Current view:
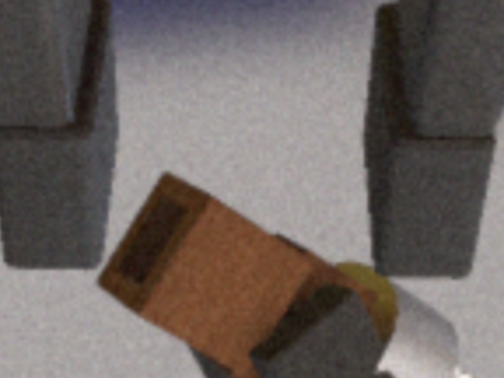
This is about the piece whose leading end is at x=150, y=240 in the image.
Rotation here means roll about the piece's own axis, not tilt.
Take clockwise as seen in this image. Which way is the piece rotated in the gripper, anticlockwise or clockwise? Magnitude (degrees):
9° clockwise
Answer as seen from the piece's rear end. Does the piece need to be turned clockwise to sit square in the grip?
yes
